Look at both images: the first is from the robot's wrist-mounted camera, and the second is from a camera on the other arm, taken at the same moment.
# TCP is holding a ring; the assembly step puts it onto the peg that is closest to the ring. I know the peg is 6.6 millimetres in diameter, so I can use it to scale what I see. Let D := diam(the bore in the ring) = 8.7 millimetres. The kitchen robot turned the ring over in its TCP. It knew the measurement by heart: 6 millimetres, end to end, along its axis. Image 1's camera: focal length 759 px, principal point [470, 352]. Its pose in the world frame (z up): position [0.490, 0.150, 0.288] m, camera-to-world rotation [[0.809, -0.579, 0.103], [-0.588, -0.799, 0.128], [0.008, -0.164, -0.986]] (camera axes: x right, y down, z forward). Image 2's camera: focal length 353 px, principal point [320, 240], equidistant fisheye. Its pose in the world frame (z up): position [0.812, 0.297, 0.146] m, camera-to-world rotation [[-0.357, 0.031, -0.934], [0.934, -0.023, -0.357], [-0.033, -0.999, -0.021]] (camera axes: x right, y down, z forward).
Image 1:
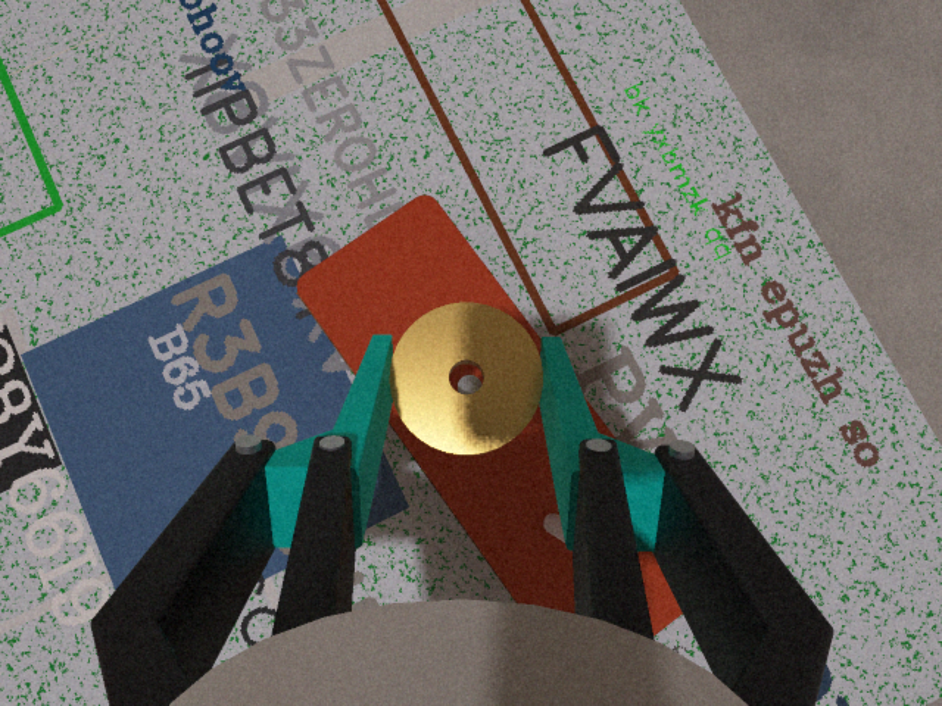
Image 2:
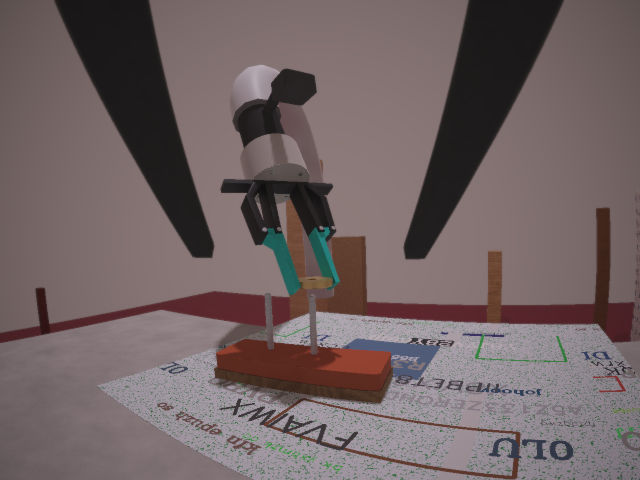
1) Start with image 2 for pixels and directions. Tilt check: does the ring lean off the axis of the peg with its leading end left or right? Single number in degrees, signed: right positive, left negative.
0
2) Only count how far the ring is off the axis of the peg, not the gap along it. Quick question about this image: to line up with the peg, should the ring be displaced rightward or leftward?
It should be displaced leftward.
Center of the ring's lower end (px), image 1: [466, 380]
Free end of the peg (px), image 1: [469, 386]
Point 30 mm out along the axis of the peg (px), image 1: [470, 370]
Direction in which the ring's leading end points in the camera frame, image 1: [-0.01, 0.16, 0.99]
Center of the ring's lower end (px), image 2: [312, 285]
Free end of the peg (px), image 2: [311, 295]
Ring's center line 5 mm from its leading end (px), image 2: [312, 280]
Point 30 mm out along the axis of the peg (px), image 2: [310, 263]
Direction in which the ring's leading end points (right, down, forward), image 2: [0.03, 1.00, 0.02]
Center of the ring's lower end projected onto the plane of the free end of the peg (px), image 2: [313, 294]
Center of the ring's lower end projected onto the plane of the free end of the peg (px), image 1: [466, 384]
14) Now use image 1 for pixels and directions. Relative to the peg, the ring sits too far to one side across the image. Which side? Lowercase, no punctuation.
left
